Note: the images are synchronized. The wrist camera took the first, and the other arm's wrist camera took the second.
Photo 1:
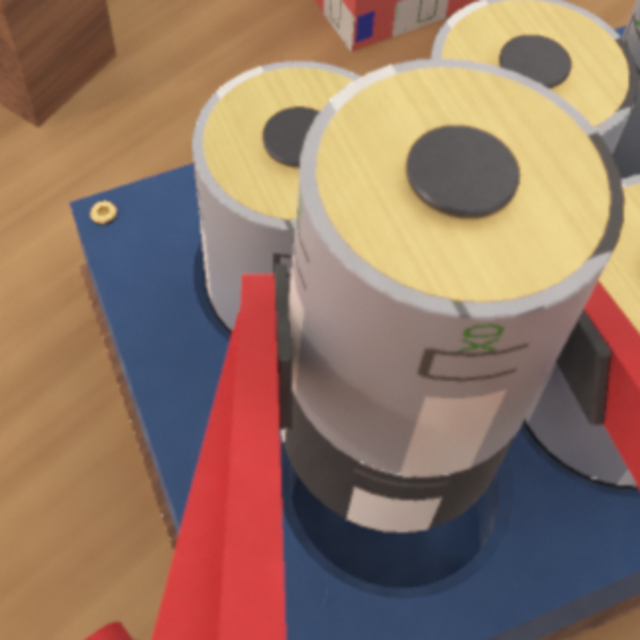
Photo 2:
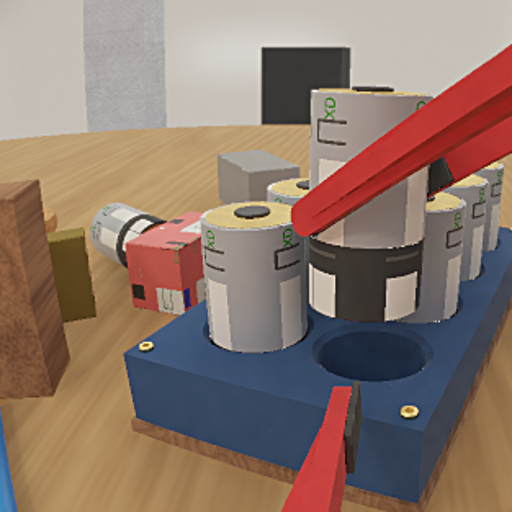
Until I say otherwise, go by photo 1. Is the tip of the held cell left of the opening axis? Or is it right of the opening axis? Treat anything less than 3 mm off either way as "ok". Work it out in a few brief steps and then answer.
Tip at [391, 420], opening at [394, 474]
Gap along the axis ≈ 16.6 mm
Pushed straight in, it lands at [381, 461]
Its miss has a component of 15.4 px left
Scale that way ≈ 6.33 px/mm
Offset = 15.4 / 6.33 = 2.4 mm
Final answer: ok

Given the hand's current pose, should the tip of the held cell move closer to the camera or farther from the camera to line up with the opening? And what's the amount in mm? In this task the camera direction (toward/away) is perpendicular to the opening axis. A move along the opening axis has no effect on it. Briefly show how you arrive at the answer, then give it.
Photo 1: tip at [391, 420], opening at [394, 474]
Photo 2: tip at [364, 300], opening at [372, 349]
Let g be the gap along the axis, d the offset away from photo 1's camera, and s the offset to the right in photo 1
s ≈ -2.4 mm
In photo 1 it looks 7.3 mm out along the axis: 0.36 g + 0.93 d + 0.02 s = 7.3
In photo 2 it looks 14.6 mm out along the axis: 0.88 g + 0.41 d + 0.25 s = 14.6
Solving: g = 16.6 mm, d = 1.5 mm
Final answer: closer, 1.5 mm

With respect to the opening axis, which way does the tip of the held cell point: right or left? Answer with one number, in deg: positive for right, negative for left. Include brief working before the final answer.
Tip at [391, 420]
50 mm back along its center line: [444, 234]
If it were straight, that would be at [430, 238]
The difference has a component of 12.0 px right
At about 9.23 px/mm, that's 12.0 / 9.23 = 1.3 mm
Its back end leans asin(1.3 / 50) = 1° that way, so its tip points left
Final answer: -1

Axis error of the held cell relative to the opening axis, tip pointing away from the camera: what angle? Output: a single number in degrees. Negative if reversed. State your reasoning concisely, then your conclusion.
If it were straight, the held cell would be seen about 24° from end-on
It's seen about 25° from end-on
Its back end leans 25 - 24 = 1° farther from the camera, so its tip points closer to the camera
Final answer: -1
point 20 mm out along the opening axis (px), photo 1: [407, 424]
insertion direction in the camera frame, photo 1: [0.02, 0.60, 0.80]
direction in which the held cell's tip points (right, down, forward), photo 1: [-0.01, 0.61, 0.79]
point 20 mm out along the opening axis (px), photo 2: [374, 290]
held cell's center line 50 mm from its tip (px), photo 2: [370, 131]
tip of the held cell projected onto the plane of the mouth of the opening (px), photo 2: [363, 349]

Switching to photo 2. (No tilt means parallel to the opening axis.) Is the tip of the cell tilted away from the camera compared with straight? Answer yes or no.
no
